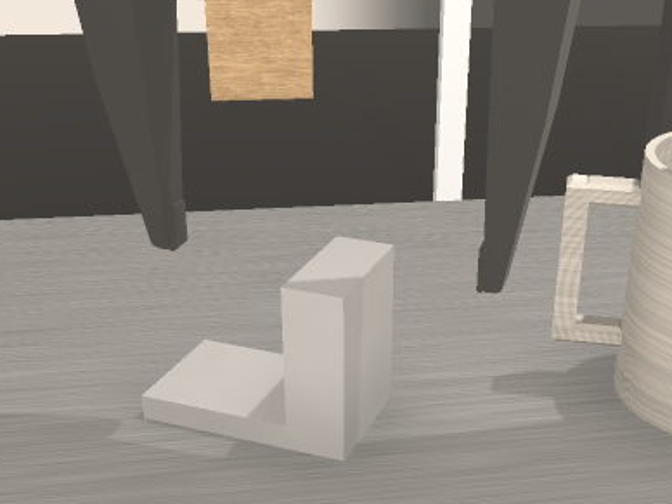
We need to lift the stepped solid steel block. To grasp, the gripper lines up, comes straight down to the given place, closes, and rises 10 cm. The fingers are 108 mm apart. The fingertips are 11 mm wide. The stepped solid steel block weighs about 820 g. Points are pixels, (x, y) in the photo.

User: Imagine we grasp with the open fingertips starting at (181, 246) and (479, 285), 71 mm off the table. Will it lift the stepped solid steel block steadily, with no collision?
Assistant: No.
